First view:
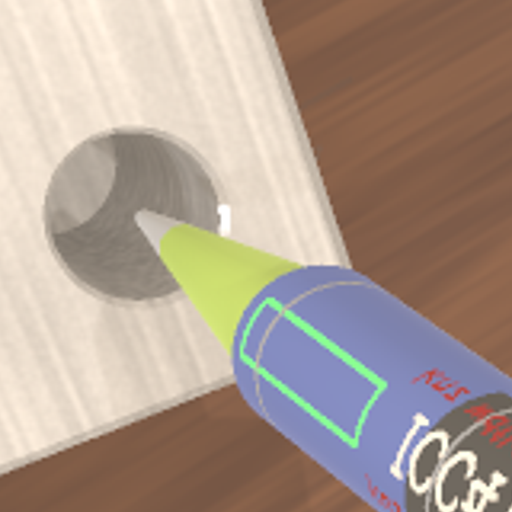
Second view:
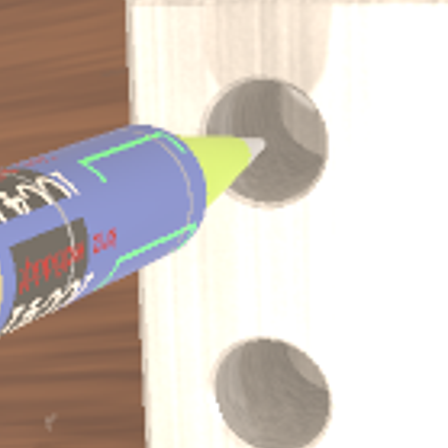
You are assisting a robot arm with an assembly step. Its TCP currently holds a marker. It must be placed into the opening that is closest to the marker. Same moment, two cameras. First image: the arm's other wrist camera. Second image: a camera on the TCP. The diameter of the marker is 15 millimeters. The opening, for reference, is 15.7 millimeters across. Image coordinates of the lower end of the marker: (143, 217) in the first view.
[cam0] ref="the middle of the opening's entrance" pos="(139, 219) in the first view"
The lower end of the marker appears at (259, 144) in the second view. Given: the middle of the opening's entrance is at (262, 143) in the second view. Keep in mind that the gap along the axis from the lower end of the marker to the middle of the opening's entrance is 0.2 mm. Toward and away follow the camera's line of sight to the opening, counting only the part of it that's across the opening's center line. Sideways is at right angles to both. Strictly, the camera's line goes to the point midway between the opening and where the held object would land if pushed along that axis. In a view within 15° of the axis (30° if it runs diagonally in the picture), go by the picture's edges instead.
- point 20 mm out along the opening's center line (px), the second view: (197, 181)

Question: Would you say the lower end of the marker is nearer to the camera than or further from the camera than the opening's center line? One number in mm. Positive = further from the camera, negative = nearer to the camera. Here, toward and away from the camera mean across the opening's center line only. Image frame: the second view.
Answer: +0.3
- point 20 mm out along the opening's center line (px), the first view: (233, 274)
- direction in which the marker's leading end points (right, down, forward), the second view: [0.55, -0.25, 0.80]
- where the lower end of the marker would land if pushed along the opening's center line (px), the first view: (142, 217)
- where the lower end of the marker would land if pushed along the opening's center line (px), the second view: (260, 143)

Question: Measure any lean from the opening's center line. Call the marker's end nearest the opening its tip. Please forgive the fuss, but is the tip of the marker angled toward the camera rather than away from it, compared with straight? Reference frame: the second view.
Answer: No

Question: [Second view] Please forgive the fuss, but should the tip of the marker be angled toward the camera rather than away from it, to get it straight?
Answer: Yes
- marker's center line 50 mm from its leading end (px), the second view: (84, 216)

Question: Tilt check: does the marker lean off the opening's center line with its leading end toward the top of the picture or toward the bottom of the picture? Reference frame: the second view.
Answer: down

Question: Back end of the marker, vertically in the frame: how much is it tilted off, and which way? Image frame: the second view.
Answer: 3°, up
